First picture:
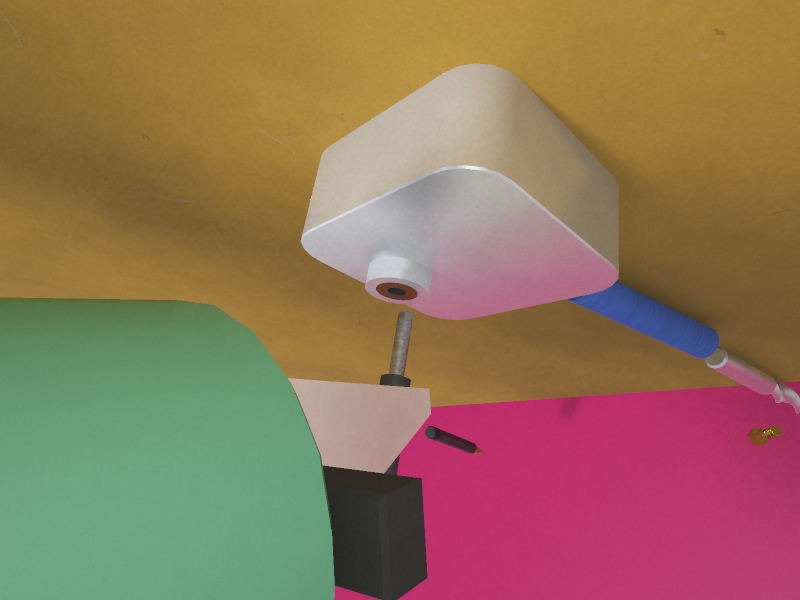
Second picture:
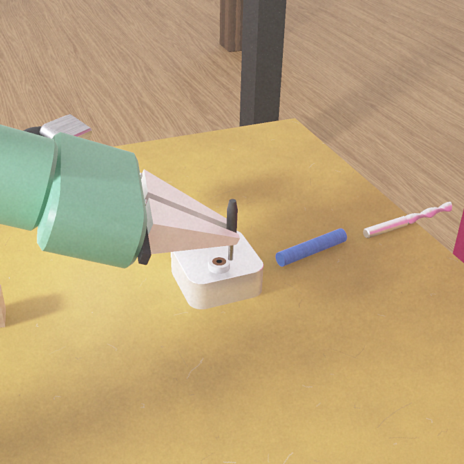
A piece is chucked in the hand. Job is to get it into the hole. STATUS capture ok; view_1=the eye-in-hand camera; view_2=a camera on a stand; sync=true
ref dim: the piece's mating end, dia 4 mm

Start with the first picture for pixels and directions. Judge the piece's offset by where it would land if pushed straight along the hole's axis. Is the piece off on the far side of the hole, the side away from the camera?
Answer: Yes
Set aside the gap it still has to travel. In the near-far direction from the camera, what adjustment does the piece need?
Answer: Move it nearer the camera.
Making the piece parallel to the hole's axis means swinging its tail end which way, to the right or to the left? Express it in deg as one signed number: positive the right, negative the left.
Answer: 0
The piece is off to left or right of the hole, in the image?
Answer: Right
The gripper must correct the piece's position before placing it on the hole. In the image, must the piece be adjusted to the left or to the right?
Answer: To the left
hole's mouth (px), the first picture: (396, 291)
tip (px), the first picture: (406, 312)
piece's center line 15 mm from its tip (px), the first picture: (397, 367)
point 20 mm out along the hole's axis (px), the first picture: (384, 367)
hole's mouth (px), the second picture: (219, 261)
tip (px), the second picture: (230, 259)
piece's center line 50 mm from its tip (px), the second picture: (232, 202)
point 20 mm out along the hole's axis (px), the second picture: (219, 239)
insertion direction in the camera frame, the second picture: [-0.02, 0.83, 0.55]
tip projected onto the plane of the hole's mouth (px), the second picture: (230, 262)
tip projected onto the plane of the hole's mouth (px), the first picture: (407, 304)
